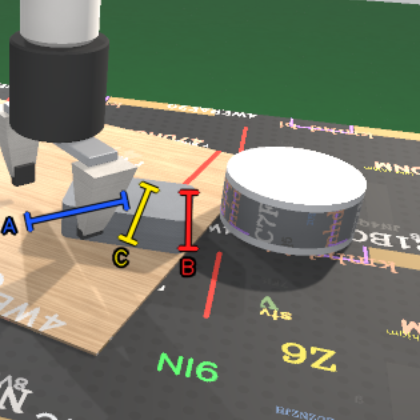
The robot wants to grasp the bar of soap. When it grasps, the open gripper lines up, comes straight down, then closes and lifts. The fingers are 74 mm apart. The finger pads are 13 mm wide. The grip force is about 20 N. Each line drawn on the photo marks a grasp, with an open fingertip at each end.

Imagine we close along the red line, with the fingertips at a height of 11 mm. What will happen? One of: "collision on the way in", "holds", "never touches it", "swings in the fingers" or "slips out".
holds
